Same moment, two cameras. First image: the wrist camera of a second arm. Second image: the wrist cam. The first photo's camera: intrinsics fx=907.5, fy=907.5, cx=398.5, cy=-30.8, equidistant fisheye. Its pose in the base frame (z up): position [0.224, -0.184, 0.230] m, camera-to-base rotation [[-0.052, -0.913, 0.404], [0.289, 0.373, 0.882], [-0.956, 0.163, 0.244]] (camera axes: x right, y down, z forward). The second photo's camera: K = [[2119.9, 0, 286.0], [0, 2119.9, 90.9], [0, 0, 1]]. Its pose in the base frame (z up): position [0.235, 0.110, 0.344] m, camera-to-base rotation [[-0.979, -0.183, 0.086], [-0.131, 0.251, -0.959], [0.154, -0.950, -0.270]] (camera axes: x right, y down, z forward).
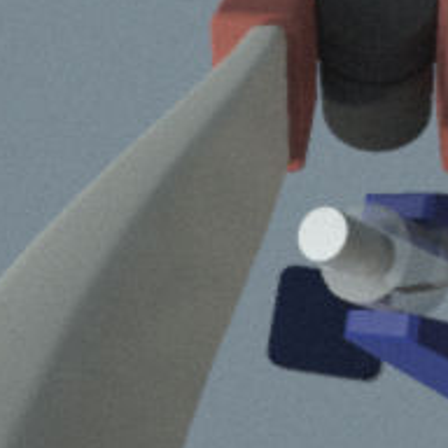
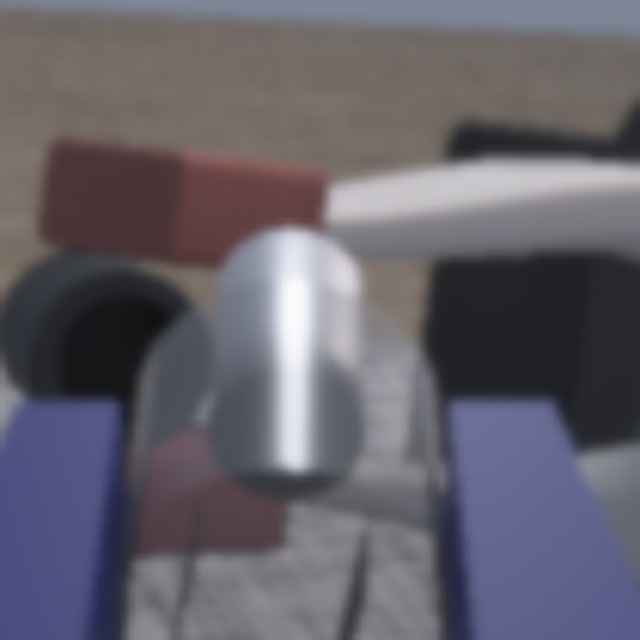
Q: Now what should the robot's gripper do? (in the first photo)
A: Tilt the held part's rear end 28 deg left and 10 deg toward the camera, pivoting on its tip. Move the held part 10.1 mm right and 3.7 mm away from the camera. Then push it straight in.

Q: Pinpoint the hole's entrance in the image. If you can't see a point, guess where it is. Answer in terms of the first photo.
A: (377, 107)

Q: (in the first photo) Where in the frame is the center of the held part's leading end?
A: (322, 233)

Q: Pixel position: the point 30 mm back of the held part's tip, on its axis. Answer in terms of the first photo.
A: (398, 267)

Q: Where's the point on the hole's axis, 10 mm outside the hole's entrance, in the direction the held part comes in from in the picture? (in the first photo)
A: (377, 144)

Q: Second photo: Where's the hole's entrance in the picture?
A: (123, 362)

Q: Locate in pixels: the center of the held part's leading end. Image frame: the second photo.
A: (289, 289)

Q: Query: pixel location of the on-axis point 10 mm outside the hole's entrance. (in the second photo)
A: (147, 376)

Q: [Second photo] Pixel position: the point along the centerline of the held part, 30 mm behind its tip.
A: (284, 545)

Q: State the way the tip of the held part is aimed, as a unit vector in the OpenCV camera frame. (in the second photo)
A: [0.01, -0.43, 0.90]

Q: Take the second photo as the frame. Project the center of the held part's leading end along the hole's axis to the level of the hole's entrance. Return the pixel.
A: (188, 256)

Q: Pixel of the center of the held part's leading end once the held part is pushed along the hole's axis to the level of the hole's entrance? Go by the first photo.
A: (310, 131)

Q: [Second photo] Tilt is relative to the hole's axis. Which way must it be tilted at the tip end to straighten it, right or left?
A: left

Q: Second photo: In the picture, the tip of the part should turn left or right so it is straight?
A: left
